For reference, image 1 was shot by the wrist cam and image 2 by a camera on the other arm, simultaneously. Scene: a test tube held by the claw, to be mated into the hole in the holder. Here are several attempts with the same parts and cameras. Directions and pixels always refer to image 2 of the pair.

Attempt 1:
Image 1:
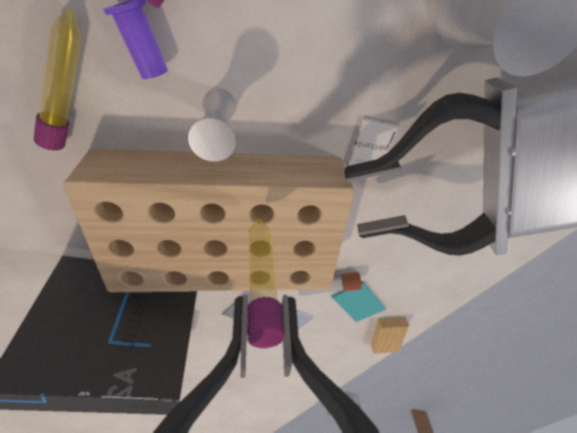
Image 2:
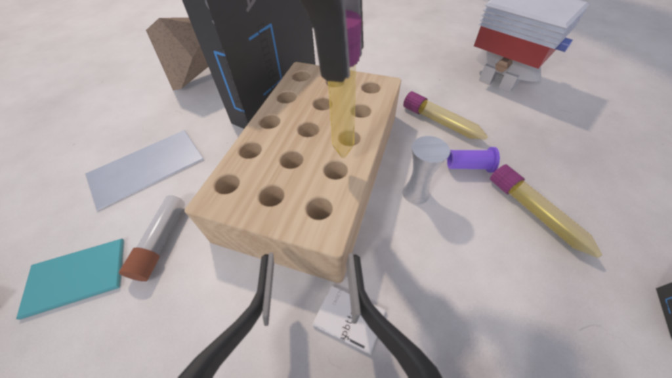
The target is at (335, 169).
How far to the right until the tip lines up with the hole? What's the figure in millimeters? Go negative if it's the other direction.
-4.3

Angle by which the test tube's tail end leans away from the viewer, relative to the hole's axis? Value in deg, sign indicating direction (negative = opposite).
-2

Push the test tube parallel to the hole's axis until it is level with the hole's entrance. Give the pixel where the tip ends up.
(343, 168)

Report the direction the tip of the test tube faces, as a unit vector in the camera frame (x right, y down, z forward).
[0.04, 0.57, 0.82]

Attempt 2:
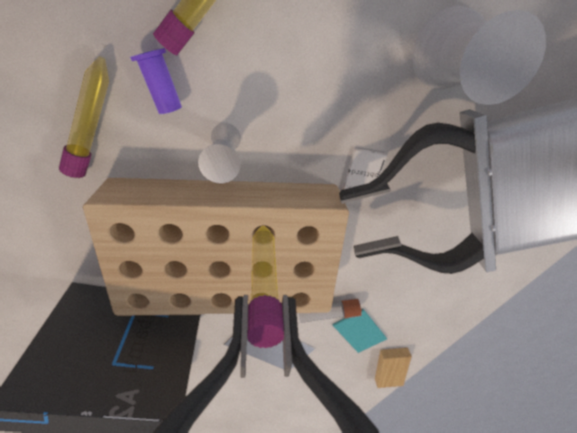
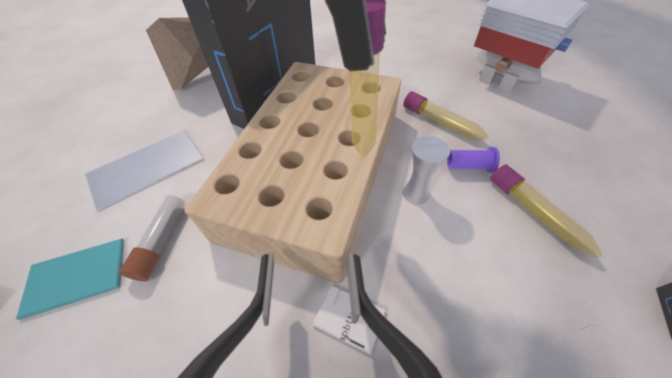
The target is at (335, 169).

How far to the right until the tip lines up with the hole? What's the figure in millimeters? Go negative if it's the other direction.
-14.8

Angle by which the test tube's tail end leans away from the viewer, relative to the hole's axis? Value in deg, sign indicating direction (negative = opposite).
1

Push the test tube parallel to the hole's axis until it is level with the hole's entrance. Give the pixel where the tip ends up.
(362, 174)

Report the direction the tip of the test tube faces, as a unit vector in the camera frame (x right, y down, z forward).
[0.08, 0.60, 0.79]

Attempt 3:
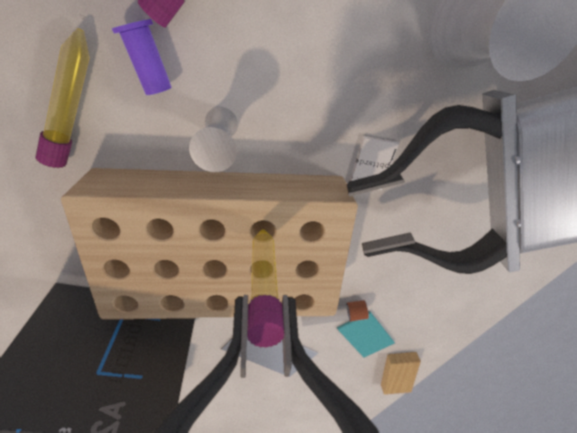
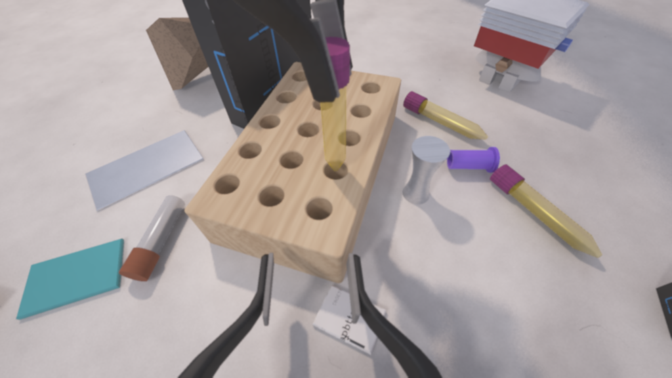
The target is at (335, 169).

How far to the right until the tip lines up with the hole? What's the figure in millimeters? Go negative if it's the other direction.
0.0

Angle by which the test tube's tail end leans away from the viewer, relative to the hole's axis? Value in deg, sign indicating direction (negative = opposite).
0

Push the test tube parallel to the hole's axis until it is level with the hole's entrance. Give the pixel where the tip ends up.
(335, 169)

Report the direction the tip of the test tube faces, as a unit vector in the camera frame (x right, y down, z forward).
[0.03, 0.59, 0.81]

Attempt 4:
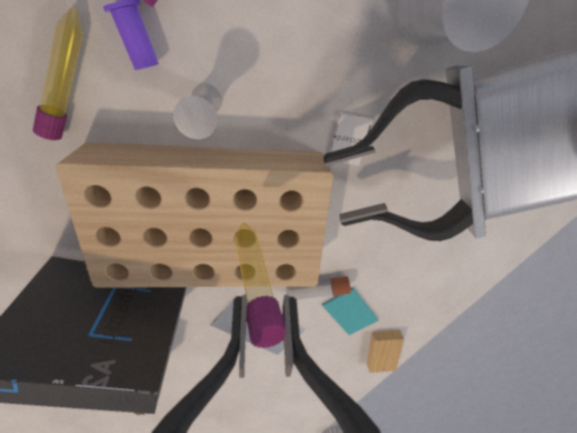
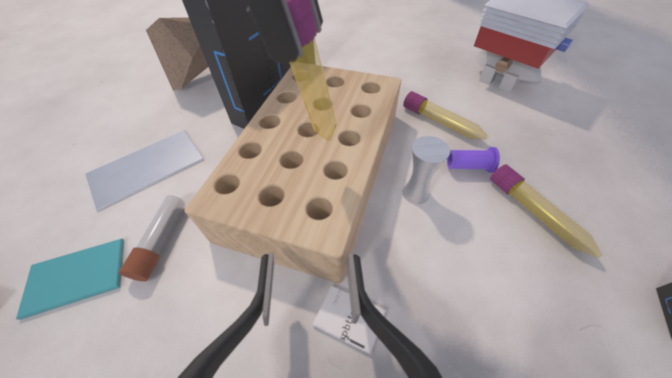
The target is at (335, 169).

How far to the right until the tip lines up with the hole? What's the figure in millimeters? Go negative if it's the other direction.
2.8

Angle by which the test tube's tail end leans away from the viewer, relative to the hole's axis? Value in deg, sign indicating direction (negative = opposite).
-7

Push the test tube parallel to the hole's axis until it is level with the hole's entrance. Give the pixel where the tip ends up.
(330, 168)

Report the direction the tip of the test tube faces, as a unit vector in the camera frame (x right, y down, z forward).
[0.18, 0.48, 0.86]

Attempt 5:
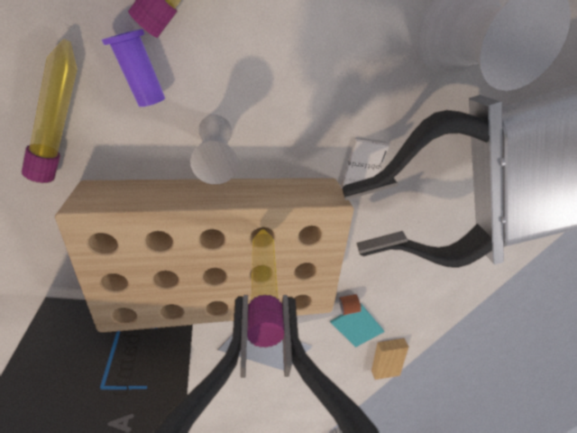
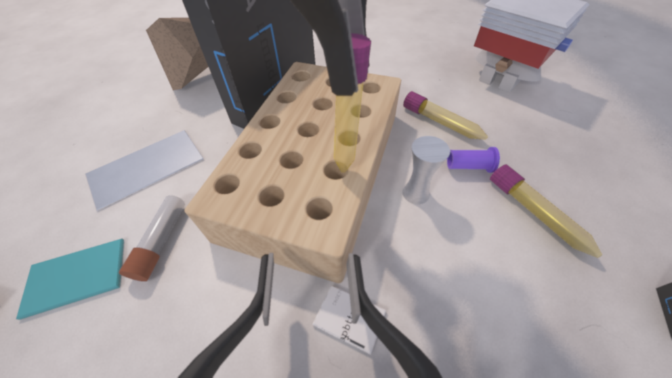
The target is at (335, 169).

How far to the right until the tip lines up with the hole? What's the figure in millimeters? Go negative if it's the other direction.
-4.1

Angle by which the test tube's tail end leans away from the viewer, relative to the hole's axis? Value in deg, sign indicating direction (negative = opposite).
4

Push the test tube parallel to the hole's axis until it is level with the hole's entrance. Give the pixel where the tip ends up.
(343, 171)

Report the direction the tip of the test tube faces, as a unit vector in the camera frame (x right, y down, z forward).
[-0.03, 0.65, 0.76]
